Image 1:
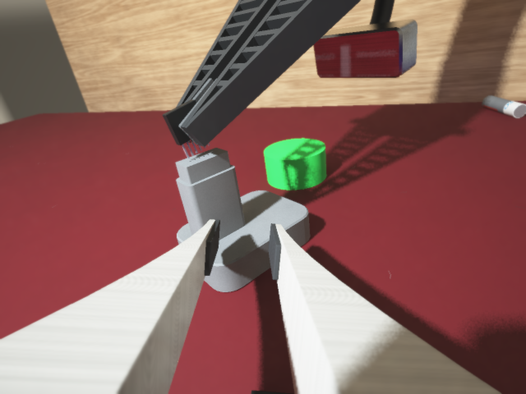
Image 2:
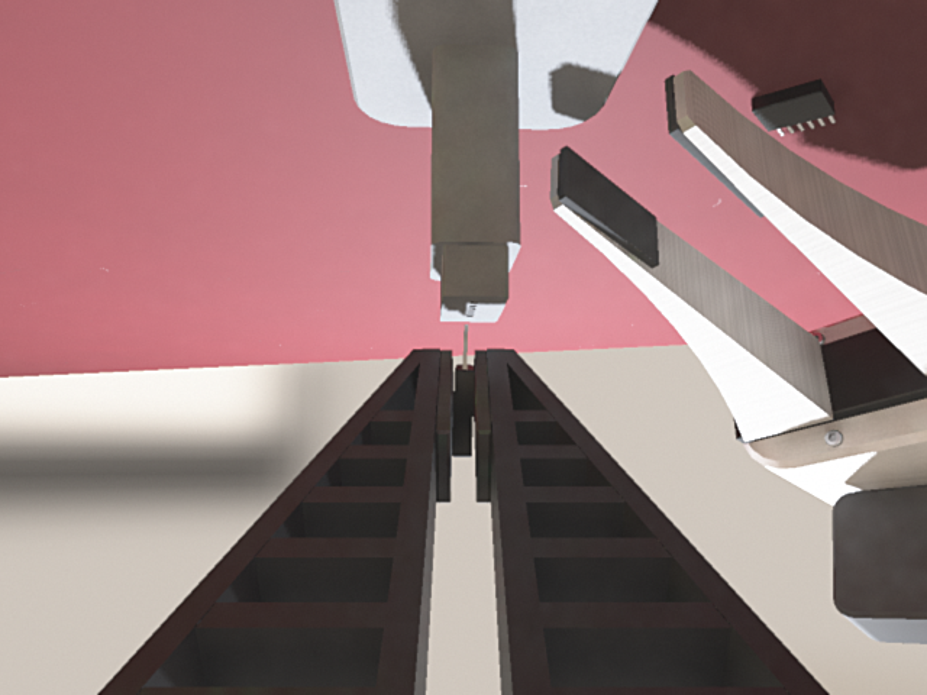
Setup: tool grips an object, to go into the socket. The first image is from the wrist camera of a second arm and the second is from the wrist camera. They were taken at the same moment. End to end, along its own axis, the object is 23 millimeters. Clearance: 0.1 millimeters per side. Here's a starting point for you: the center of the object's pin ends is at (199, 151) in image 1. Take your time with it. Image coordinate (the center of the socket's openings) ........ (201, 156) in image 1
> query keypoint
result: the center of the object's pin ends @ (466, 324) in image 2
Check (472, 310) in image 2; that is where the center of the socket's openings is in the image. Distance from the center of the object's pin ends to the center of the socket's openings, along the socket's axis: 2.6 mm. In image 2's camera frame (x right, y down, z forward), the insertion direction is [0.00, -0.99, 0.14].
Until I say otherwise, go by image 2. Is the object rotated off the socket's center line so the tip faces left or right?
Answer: Right
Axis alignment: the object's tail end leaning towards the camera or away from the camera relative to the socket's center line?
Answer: Away
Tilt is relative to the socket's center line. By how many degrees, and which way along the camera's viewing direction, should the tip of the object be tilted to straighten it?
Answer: 11° away from the camera
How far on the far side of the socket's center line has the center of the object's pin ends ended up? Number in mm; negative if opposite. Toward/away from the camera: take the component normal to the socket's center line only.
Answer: 0
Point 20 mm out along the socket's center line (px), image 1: (192, 116)
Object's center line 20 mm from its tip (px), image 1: (181, 113)
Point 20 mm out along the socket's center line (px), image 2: (472, 419)
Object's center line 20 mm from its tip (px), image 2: (462, 433)
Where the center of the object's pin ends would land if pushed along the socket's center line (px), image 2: (466, 310)
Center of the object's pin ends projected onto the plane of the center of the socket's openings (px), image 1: (200, 156)
